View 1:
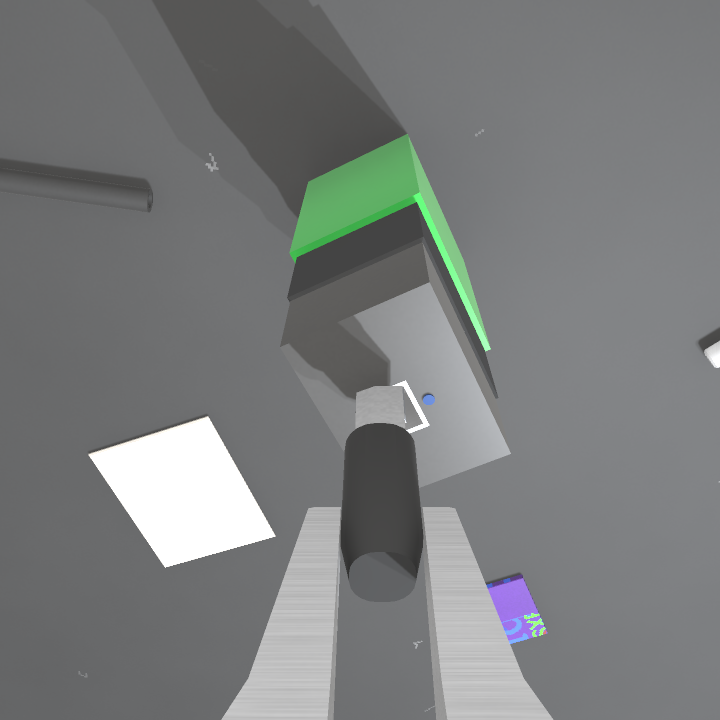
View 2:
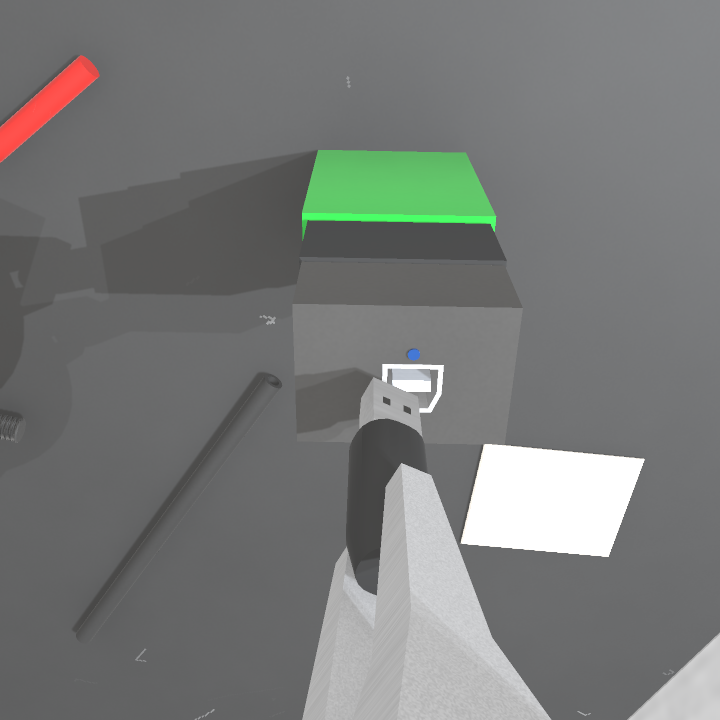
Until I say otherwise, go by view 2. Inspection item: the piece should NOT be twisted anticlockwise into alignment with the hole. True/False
False
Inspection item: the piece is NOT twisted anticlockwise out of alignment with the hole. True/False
True
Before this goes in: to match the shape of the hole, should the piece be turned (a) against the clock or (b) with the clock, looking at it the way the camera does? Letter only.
a
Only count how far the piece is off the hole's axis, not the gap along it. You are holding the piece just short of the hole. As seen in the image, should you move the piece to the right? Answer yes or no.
Yes
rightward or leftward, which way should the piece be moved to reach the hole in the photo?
rightward
